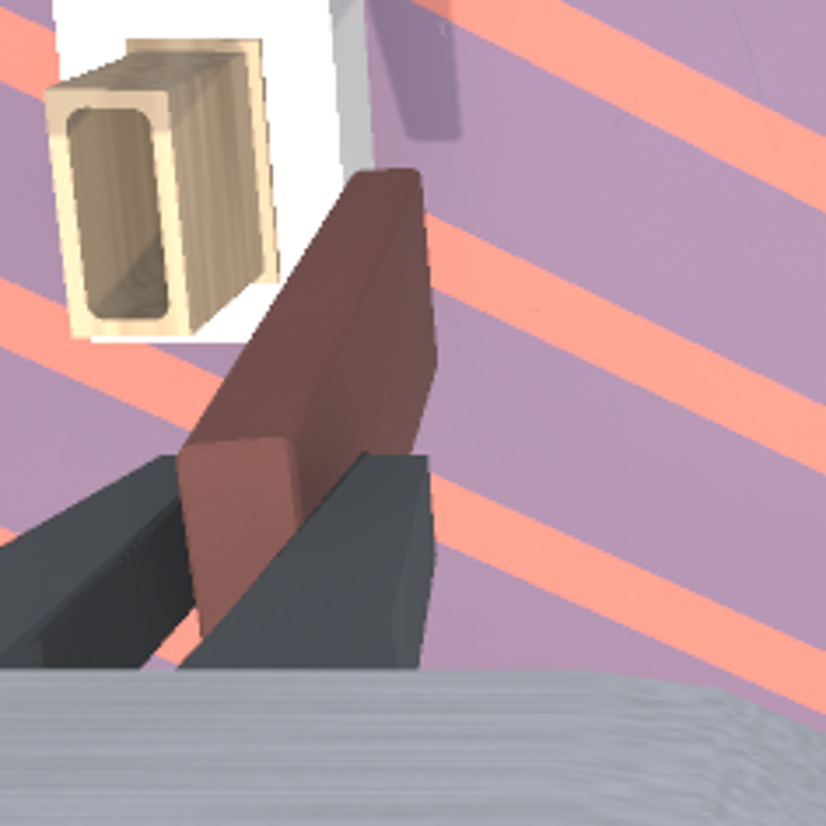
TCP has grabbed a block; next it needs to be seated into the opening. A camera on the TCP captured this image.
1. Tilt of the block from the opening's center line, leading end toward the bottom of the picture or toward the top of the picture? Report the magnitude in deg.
1° up
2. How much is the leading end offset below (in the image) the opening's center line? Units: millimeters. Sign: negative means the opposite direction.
3.1
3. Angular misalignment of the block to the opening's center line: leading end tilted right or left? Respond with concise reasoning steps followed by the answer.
Leading end at (395, 272)
50 mm back along its center line: (321, 444)
If it were straight, that would be at (246, 442)
The difference has a component of 73.1 px right
At about 10.16 px/mm, that's 73.1 / 10.16 = 7.2 mm
Its rear end leans asin(7.2 / 50) = 8° that way, so its leading end points left
Answer: Left
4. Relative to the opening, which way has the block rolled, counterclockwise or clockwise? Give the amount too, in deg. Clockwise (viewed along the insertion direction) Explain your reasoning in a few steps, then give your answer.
Across its leading end, its midline runs from (364, 274) to (426, 270)
Matched to the opening, that would run from (364, 273) to (426, 271)
So it's rolled about 2° counterclockwise
Answer: 2° counterclockwise
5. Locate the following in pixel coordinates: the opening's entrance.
(118, 216)
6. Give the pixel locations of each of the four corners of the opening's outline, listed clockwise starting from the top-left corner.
(63, 107), (149, 108), (171, 321), (88, 320)
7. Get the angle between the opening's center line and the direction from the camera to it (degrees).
31
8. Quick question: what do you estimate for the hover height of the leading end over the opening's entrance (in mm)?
17.6
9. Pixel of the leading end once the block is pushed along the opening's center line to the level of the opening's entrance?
(431, 231)
